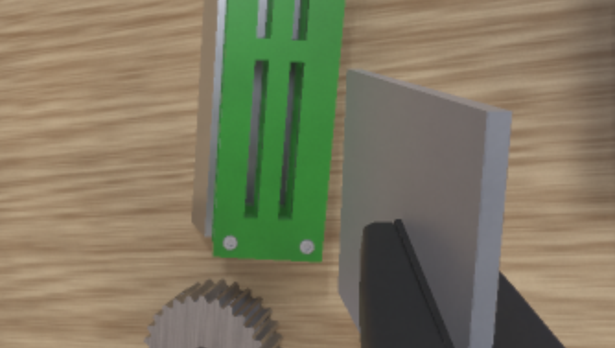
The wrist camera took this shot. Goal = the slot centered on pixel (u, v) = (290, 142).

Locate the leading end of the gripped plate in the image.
(348, 183)

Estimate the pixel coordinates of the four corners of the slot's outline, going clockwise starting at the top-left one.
(290, 61), (304, 62), (291, 220), (277, 219)

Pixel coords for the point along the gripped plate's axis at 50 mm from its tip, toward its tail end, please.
(412, 251)

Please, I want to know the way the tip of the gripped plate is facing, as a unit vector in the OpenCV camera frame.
[0.00, -0.19, 0.98]

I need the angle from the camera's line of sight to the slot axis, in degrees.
12°

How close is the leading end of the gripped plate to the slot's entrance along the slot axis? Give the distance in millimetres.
Hard to tell from nearly end-on: roughly 65 to 91 mm. A look from the side would help.

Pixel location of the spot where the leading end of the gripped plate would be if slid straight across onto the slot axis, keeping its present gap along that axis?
(335, 197)

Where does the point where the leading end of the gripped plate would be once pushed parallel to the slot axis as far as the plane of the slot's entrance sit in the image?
(299, 132)

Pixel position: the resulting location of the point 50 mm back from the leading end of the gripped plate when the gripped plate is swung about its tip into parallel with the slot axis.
(412, 250)

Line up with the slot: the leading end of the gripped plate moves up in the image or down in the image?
down

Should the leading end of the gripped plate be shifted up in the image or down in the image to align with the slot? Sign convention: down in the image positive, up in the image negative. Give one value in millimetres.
3

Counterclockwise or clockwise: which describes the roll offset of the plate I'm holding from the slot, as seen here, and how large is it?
Counterclockwise, 3°.

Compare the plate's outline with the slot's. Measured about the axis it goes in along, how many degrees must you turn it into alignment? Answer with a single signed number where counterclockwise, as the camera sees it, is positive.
-3 degrees

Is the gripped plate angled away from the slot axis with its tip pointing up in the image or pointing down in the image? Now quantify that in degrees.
0°
